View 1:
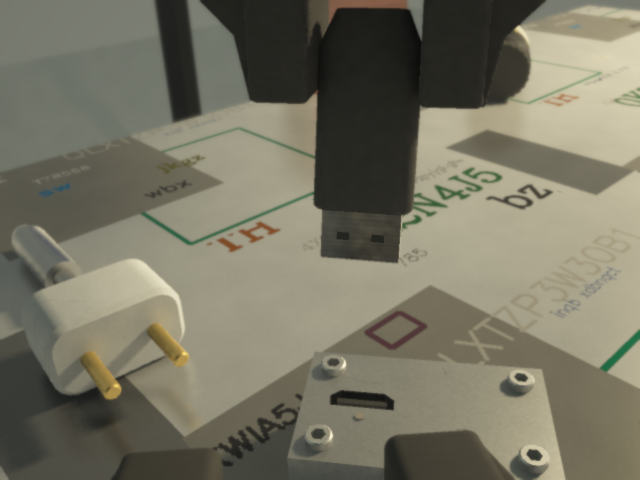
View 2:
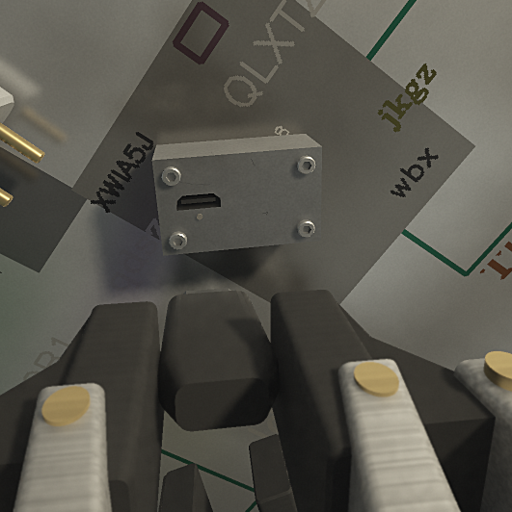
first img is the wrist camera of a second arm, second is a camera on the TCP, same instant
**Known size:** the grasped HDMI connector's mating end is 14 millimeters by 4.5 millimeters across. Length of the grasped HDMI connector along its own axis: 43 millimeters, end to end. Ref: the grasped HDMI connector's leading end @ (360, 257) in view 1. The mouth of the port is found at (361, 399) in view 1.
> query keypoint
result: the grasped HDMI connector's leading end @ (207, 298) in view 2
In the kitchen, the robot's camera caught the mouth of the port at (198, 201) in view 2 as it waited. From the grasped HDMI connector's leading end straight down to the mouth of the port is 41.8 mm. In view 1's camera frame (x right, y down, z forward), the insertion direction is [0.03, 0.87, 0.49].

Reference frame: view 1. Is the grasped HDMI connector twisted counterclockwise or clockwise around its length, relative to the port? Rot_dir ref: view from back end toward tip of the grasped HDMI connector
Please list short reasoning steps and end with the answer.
Across its tip, its midline runs from (322, 254) to (399, 261)
Matched to the port, that would run from (322, 254) to (399, 260)
So it's rolled about 2° clockwise
So: clockwise

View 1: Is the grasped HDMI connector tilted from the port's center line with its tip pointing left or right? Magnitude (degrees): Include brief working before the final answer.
Tip at (360, 257)
30 mm back along its center line: (369, 87)
If it were straight, that would be at (360, 95)
The difference has a component of 9.1 px right
At about 6.1 px/mm, that's 9.1 / 6.1 = 1.5 mm
Its back end leans asin(1.5 / 30) = 3° that way, so its tip points left
So: left, 3 degrees

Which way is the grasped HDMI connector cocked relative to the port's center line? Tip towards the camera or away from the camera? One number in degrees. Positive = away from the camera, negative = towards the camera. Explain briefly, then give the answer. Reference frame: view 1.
If it were straight, the grasped HDMI connector would be seen about 59° from end-on
It's seen about 76° from end-on
Its back end leans 76 - 59 = 17° away from the camera, so its tip points towards the camera
So: -17

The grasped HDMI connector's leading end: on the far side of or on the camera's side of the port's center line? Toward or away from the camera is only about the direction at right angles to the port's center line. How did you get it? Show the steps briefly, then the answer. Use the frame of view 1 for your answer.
View 1: tip at (360, 257), port at (361, 399)
View 2: tip at (207, 298), port at (198, 201)
Let g be the gap along the axis, d the offset away from view 1's camera, and s the offset to the right in view 1
s ≈ -0.3 mm
In view 1 it looks 24.9 mm out along the axis: 0.72 g + 0.69 d = 24.9
In view 2 it looks 22.7 mm out along the axis: 0.37 g - 0.92 d - 0.1 s = 22.7
Solving: g = 42.0 mm, d = -7.7 mm
So: camera's side
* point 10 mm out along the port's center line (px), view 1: (362, 365)
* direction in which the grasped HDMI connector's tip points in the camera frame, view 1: [-0.04, 0.97, 0.22]
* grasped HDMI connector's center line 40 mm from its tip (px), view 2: (221, 393)
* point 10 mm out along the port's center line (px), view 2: (199, 214)
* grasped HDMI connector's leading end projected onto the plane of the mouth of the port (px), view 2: (201, 222)
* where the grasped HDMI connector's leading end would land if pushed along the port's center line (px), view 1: (360, 425)
